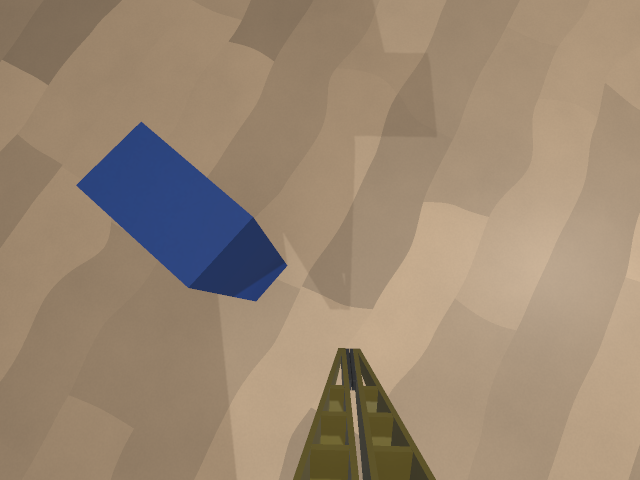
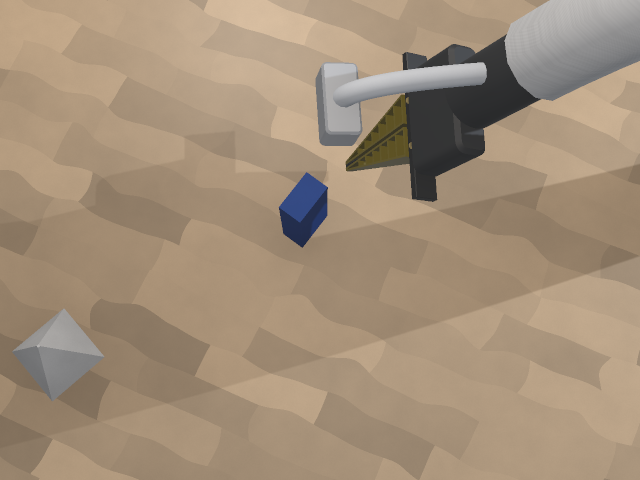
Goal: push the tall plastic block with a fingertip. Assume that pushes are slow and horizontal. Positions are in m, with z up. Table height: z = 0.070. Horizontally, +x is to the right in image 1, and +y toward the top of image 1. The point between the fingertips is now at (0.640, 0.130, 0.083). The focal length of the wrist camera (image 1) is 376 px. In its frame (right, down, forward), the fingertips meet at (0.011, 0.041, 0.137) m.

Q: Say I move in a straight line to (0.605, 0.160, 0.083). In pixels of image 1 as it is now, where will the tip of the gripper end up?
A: (255, 271)

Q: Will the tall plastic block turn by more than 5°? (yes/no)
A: no
